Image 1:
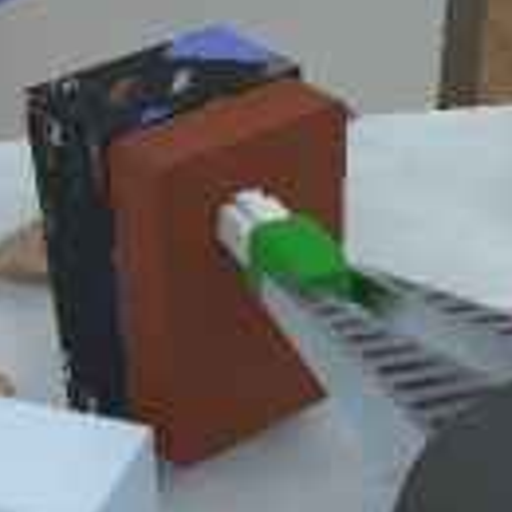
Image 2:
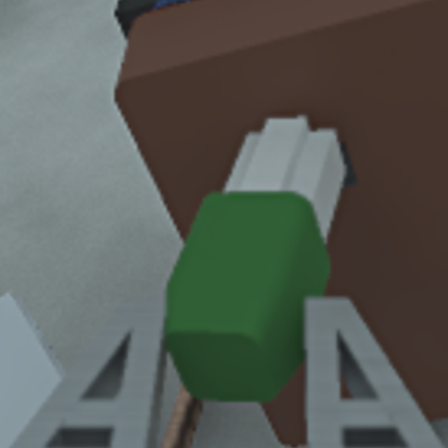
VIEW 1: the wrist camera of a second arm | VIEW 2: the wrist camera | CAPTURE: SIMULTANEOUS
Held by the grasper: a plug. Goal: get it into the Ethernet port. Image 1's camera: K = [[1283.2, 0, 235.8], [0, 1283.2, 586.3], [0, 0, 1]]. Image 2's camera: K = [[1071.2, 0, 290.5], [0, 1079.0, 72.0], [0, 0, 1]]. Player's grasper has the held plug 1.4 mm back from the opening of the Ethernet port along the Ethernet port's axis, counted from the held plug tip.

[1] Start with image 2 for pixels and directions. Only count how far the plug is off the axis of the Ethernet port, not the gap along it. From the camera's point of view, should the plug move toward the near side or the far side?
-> Toward the far side.
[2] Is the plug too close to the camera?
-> Yes.
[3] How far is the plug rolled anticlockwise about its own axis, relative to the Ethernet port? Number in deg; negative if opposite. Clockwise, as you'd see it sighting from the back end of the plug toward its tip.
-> -3.7
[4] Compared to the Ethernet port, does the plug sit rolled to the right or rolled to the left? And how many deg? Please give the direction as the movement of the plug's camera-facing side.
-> 3.7 degrees right
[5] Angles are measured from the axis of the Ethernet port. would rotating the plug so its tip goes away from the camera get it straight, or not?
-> yes
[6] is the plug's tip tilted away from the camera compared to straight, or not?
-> no
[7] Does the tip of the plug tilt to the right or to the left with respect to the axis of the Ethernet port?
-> right
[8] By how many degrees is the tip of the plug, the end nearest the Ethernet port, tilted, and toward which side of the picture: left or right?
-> 12.8° to the right
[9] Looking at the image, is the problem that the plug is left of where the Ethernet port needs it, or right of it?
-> It's left of it.
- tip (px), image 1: [245, 217]
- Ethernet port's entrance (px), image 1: [240, 236]
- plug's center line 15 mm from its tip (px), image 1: [278, 250]
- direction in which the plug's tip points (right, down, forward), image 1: [-0.42, -0.62, 0.66]
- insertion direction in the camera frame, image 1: [-0.61, -0.54, 0.57]
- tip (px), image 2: [297, 151]
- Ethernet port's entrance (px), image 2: [306, 173]
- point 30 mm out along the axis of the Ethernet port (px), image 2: [307, 347]
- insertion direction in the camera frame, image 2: [0.01, -0.54, 0.84]
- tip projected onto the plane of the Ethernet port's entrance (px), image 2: [297, 144]
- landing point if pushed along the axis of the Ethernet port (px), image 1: [241, 214]
